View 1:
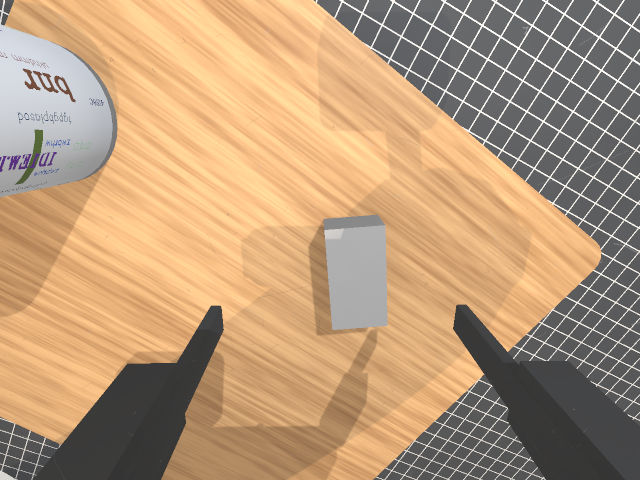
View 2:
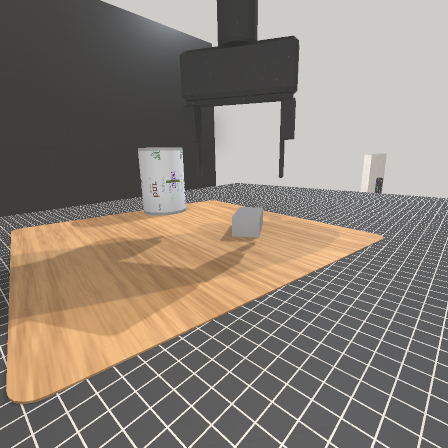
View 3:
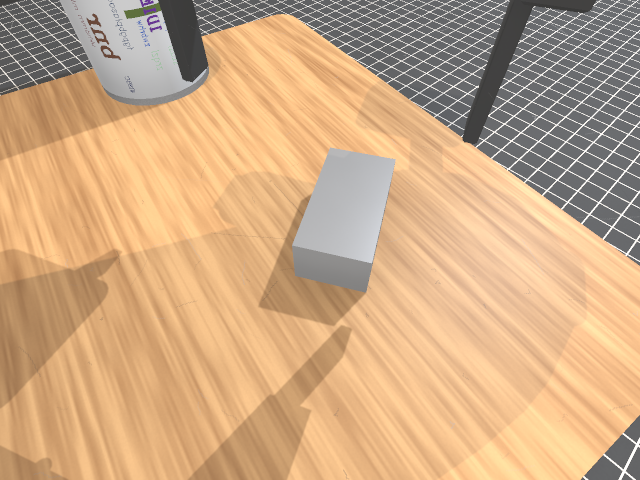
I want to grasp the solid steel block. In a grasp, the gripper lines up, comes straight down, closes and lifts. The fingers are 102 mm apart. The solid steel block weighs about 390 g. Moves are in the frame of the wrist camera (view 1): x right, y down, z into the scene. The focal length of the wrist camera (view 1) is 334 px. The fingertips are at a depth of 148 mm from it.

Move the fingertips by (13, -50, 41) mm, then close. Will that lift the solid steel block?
No

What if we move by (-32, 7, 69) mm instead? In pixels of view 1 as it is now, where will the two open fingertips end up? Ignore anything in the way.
(204, 302) and (361, 301)

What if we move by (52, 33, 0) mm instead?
(342, 391) and (570, 389)
